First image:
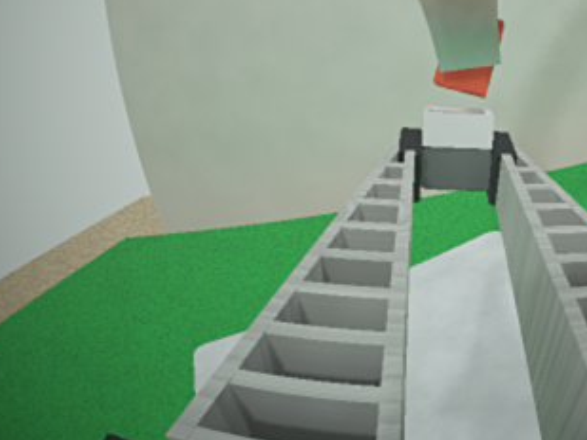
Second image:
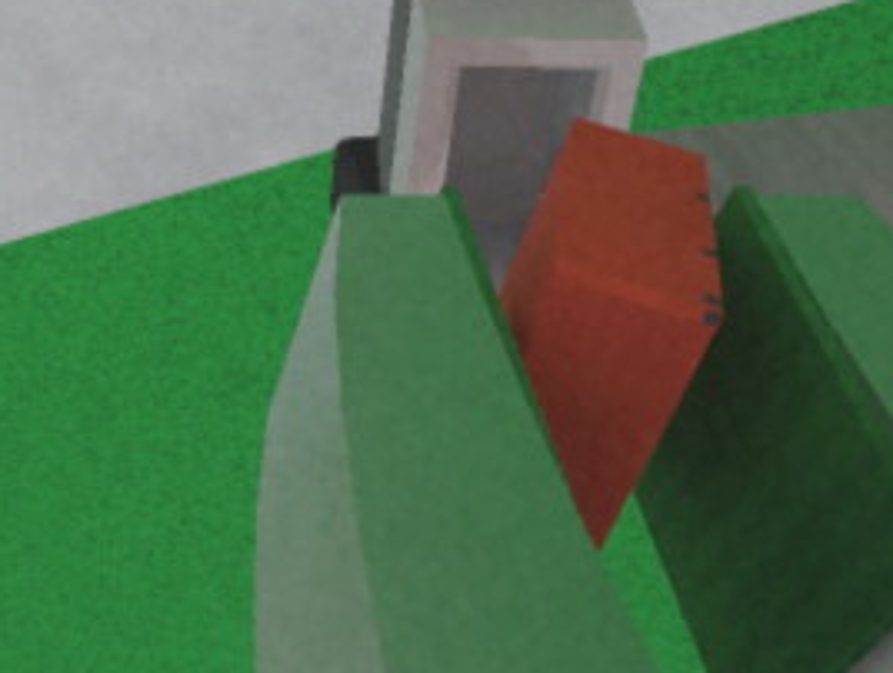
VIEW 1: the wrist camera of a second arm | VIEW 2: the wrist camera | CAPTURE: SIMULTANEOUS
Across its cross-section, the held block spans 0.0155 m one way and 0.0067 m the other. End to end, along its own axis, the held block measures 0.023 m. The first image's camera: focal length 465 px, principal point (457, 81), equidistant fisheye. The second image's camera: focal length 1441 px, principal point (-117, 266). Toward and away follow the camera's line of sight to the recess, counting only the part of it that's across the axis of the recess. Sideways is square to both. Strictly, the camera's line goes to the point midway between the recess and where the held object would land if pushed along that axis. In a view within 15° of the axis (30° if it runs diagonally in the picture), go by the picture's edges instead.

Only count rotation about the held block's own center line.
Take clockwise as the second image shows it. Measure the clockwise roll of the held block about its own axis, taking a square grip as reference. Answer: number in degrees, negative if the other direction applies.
11

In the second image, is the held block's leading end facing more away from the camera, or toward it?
Away
